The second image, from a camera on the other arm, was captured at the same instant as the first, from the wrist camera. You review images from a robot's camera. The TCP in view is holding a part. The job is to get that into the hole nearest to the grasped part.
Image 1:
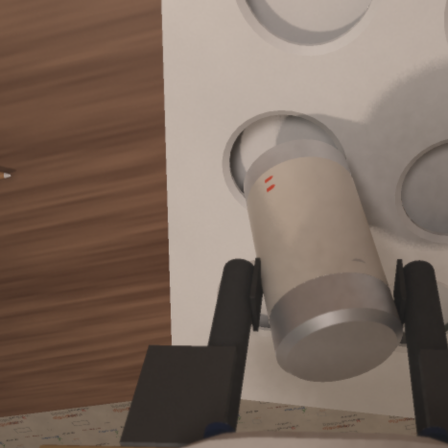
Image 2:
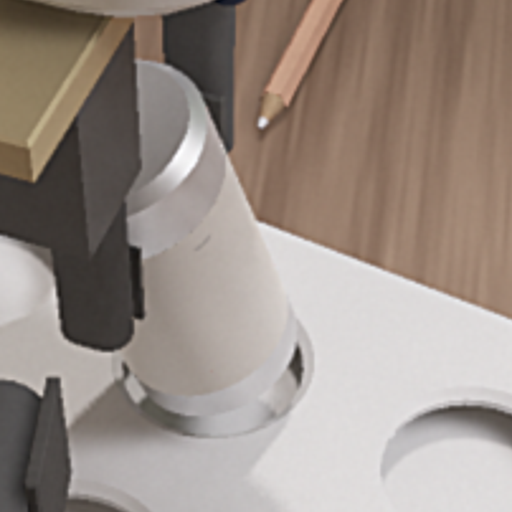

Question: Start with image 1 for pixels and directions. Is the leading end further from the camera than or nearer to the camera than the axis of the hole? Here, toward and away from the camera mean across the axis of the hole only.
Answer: Nearer

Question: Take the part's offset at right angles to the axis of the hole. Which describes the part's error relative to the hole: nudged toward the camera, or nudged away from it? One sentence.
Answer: It's nudged toward the camera.

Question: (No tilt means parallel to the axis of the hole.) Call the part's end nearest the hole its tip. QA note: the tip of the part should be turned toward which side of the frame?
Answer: Right

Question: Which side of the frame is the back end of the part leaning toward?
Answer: Right

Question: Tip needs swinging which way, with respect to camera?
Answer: Away from the camera.

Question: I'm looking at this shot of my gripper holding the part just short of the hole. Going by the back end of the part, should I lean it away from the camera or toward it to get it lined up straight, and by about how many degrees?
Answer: Toward the camera, 11°
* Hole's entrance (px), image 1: (284, 170)
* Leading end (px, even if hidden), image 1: (295, 178)
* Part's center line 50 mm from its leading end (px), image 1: (333, 320)
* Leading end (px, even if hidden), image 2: (216, 347)
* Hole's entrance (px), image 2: (213, 358)
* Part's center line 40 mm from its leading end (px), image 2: (146, 212)
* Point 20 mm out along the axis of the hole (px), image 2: (212, 282)
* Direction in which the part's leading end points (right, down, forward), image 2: [0.26, 0.43, 0.87]
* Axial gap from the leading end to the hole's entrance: 7.9 mm
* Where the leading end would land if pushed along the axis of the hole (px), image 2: (217, 376)
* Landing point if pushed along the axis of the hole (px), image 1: (296, 164)

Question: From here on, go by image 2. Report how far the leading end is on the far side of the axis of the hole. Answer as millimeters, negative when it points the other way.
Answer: -4.2

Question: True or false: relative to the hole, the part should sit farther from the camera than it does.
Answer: True
